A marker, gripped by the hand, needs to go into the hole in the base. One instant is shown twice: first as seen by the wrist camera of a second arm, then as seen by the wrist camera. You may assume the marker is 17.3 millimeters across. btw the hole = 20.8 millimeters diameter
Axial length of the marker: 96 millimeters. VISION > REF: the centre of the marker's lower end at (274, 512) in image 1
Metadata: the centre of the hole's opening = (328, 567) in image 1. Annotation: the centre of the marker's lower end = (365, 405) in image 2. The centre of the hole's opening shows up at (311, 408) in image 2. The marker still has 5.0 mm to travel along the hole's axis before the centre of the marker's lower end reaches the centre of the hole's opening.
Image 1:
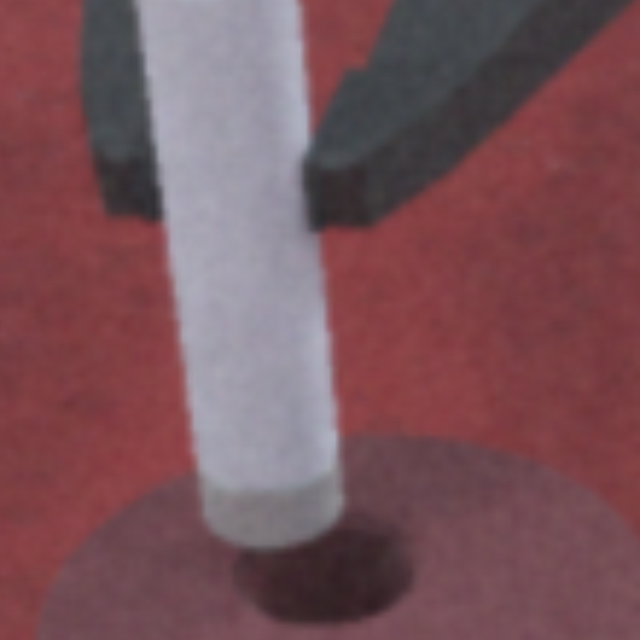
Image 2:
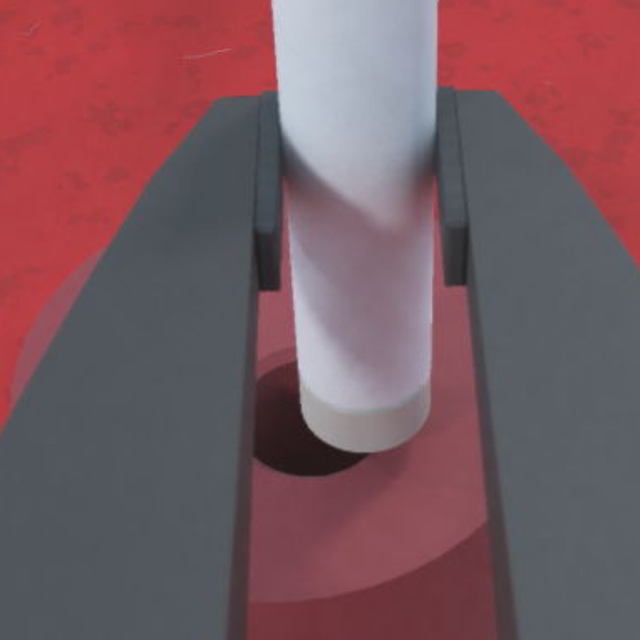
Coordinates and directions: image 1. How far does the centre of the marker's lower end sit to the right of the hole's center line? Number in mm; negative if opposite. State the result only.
-6
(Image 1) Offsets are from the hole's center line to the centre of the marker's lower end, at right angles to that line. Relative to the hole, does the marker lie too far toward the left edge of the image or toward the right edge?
It lies too far toward the left edge.
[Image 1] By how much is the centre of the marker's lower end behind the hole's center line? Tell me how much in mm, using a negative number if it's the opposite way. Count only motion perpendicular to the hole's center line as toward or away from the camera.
+6
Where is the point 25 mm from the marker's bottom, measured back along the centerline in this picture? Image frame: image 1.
(255, 342)
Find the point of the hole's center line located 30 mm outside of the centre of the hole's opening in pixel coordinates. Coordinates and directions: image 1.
(308, 362)
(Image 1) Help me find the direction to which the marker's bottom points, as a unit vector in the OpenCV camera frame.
[0.04, 0.83, 0.55]
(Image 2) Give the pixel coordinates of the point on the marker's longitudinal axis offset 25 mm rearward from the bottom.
(362, 274)
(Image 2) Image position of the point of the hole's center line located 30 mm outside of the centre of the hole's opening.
(301, 254)
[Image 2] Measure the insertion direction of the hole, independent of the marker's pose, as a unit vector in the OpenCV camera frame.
[0.02, 0.73, 0.69]
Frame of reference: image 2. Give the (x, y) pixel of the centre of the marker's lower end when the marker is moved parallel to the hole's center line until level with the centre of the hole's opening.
(366, 429)
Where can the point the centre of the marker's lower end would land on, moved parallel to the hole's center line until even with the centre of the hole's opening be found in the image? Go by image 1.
(277, 545)
